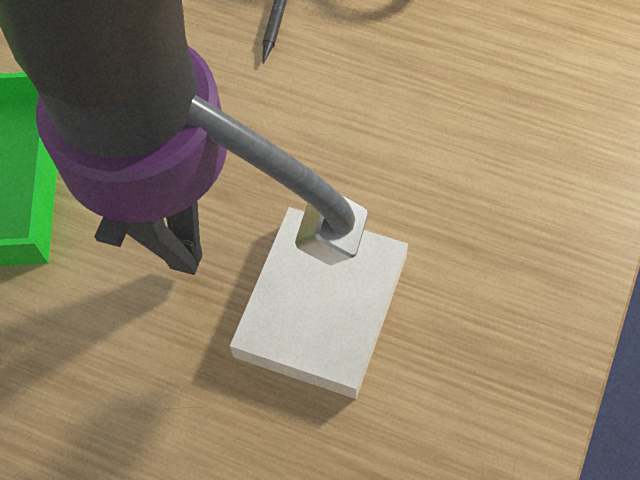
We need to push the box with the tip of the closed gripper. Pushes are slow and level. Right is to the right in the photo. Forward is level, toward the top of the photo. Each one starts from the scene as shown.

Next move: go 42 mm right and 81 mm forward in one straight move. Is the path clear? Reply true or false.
true

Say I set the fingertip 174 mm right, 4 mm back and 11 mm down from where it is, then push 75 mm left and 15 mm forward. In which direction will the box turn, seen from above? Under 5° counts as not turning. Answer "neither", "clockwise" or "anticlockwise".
anticlockwise

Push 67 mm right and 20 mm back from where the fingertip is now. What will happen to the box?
It slides along with almost no turn.

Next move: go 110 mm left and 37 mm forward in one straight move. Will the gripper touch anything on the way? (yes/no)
yes

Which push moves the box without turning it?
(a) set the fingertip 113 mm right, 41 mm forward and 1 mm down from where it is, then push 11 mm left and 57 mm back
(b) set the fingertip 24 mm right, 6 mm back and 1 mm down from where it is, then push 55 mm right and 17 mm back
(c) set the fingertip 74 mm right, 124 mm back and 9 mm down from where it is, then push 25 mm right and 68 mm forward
(b)

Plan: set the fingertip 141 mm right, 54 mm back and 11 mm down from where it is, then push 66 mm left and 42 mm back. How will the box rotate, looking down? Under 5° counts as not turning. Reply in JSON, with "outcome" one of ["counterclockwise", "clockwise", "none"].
{"outcome": "clockwise"}

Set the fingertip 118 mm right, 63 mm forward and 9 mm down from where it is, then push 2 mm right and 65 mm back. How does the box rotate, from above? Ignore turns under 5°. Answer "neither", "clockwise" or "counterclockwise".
clockwise

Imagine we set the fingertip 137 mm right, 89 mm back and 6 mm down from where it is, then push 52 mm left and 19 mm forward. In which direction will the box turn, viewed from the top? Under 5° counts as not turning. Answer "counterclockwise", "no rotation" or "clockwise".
clockwise

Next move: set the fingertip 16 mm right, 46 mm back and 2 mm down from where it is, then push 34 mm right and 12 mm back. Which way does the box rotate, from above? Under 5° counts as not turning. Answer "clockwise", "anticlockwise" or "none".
anticlockwise

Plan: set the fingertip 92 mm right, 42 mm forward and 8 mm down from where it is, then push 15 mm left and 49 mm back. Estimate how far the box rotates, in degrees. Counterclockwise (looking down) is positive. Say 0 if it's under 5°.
8

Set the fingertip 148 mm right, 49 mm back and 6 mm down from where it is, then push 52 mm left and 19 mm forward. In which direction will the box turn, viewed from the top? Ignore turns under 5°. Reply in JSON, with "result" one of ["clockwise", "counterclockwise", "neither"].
{"result": "neither"}

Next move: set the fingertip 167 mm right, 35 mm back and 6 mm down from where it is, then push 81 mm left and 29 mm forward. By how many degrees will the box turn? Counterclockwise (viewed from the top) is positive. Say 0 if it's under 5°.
25
